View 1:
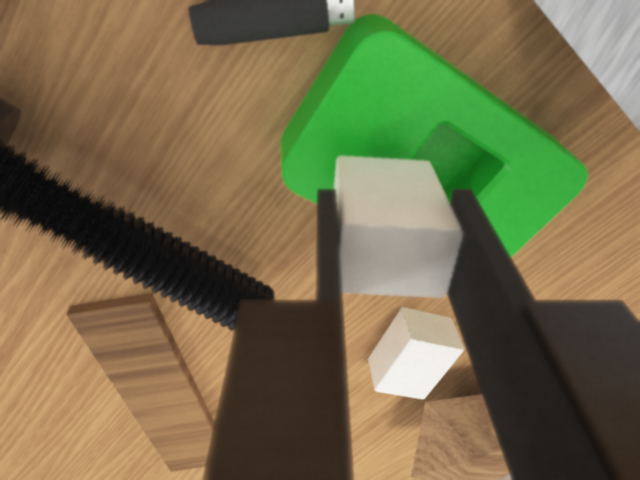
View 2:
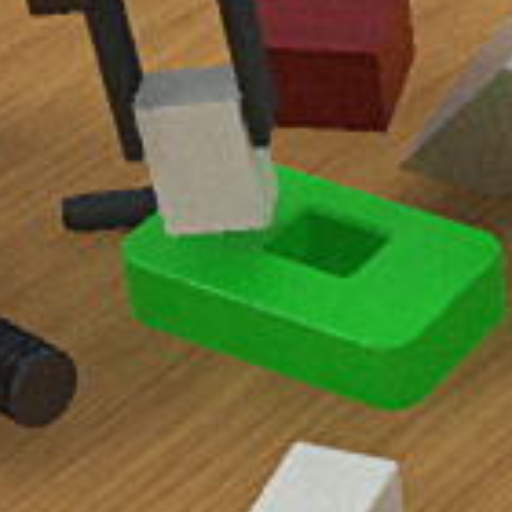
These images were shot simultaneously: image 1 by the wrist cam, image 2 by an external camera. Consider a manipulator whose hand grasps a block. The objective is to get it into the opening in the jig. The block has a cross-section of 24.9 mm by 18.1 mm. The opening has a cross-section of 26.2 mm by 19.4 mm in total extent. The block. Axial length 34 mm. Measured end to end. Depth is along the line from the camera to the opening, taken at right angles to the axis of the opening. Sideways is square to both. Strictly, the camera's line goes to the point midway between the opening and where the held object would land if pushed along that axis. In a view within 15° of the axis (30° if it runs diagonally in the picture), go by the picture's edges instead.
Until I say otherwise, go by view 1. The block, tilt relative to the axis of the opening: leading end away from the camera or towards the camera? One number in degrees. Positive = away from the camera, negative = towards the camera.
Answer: 6

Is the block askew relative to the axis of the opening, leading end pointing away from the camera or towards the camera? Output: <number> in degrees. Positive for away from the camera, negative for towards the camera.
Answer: 6

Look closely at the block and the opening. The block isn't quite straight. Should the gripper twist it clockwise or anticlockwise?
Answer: clockwise

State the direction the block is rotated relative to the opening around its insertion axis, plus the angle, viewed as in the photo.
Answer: counterclockwise, 29°

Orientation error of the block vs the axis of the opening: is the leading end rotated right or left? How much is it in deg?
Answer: 2° right

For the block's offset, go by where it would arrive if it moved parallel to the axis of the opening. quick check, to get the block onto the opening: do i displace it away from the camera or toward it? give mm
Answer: away from the camera, 12.1 mm

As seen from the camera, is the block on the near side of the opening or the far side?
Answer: near

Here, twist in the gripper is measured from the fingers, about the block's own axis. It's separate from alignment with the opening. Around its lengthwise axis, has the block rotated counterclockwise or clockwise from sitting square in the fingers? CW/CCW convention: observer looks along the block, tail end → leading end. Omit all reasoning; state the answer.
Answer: Clockwise

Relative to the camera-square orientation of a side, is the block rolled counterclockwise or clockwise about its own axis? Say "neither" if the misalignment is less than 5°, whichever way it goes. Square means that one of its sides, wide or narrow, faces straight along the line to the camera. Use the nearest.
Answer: Clockwise
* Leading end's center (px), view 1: [379, 188]
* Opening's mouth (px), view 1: [454, 171]
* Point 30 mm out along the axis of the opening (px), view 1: [492, 232]
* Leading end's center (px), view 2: [223, 212]
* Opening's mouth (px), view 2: [325, 239]
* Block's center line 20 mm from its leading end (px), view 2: [204, 139]
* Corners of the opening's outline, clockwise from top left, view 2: [257, 245], [304, 204], [392, 233], [346, 275]
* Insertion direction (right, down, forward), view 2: [0.02, 0.73, 0.69]
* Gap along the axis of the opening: 8.8 mm
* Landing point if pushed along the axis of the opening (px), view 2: [228, 242]
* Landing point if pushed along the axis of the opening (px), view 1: [374, 173]

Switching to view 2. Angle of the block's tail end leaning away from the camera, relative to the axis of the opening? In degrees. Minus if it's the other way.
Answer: 4

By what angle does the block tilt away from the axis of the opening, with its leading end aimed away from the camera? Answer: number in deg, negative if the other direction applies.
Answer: -4
